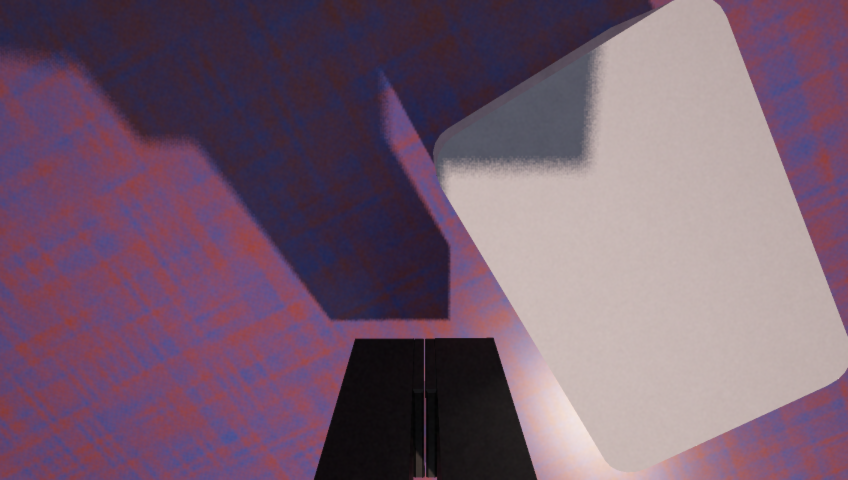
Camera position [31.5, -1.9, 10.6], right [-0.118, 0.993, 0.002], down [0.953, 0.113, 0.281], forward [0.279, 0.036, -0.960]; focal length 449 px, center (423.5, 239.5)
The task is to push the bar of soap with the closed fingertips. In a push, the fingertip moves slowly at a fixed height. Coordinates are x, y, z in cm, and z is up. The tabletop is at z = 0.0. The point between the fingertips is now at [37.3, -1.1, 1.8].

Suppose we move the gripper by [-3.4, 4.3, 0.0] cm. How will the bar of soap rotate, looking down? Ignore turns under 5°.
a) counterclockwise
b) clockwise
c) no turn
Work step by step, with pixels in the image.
The push goes from [424, 376] to [651, 252].
In the image, it goes mostly right.
The center of mass is at [628, 250]. Projected to the push's height, it's at [640, 258].
The push's line passes through the center of mass.
Pushing right, through the center of mass, slides it with almost no turn.
Answer: c
